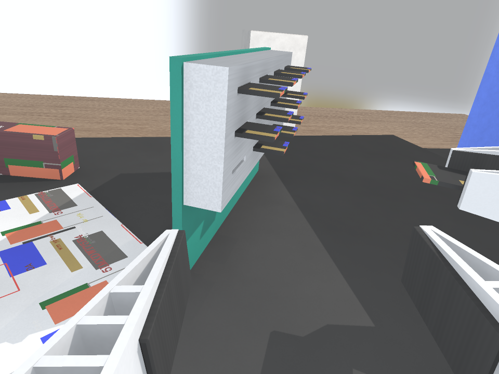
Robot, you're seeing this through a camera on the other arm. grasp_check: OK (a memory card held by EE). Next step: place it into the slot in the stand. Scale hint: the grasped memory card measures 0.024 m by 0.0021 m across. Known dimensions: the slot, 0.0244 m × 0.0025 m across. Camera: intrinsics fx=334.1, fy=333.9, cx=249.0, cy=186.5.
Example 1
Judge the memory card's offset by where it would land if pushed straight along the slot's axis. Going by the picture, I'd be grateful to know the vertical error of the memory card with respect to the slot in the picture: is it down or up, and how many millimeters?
Up, 13.0 mm

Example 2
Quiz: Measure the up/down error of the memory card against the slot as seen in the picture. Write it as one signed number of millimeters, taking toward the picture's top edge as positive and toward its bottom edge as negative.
+13.0 mm

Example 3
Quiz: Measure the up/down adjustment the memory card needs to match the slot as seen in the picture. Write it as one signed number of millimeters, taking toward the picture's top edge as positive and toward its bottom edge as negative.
-13.0 mm

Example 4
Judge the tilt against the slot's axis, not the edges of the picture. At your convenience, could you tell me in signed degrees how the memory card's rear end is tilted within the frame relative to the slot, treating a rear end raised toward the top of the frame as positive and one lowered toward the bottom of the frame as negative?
-3°

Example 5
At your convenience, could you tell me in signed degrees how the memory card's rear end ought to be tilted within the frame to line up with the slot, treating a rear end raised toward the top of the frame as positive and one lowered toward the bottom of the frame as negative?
+3°

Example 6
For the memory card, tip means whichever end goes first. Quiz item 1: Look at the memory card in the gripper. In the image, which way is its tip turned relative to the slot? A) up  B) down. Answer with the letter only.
A

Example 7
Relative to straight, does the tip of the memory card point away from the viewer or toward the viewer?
toward
